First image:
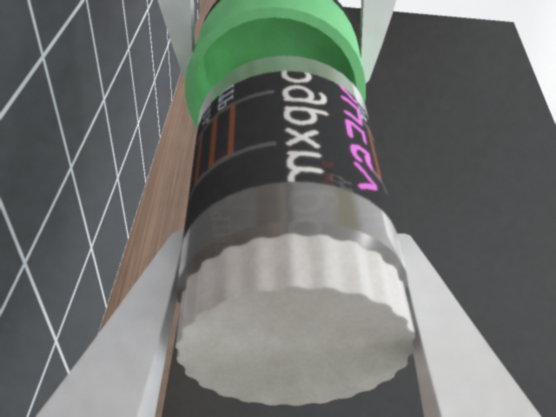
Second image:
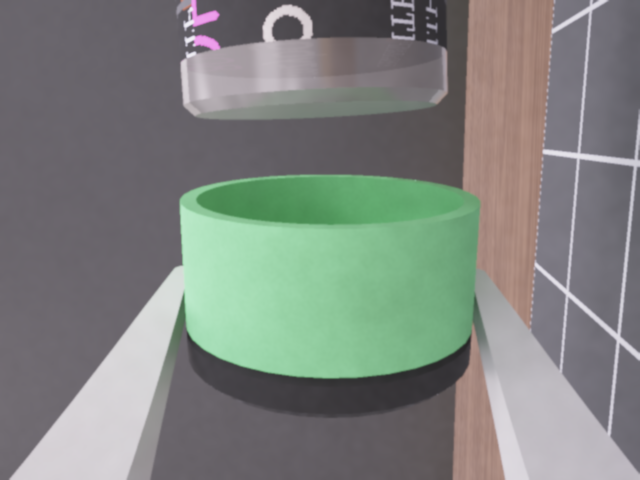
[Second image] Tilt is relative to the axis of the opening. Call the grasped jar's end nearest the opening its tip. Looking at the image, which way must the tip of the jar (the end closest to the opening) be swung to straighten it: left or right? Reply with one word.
left
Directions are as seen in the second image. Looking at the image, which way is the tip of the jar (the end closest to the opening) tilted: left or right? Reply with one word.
right
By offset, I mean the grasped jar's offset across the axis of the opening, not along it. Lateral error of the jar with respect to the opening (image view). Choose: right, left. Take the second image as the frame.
Left
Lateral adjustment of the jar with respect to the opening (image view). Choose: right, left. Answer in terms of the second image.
Right
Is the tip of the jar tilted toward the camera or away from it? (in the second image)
toward
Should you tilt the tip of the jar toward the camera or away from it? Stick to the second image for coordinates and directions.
away
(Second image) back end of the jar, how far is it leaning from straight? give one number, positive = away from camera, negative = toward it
+6°
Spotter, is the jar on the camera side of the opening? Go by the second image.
No
